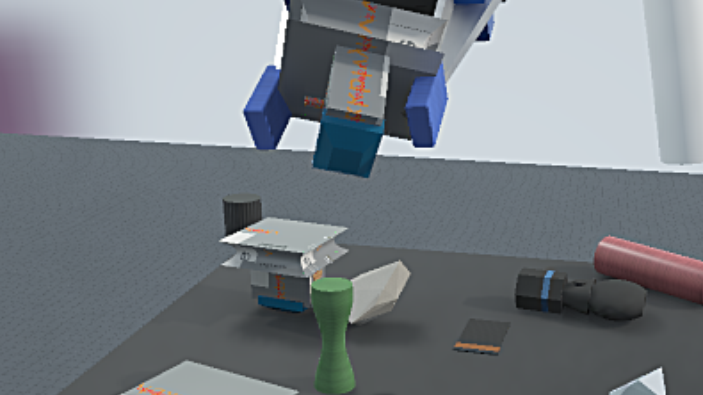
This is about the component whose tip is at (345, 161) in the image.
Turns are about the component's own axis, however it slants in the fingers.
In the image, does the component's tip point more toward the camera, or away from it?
toward

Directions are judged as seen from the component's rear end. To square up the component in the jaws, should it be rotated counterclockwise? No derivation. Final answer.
no
